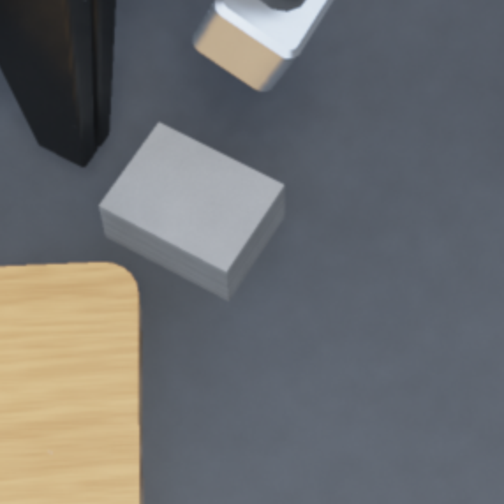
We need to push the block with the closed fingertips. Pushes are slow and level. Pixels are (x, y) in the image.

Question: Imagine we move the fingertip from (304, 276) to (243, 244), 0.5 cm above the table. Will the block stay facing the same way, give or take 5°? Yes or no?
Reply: Yes
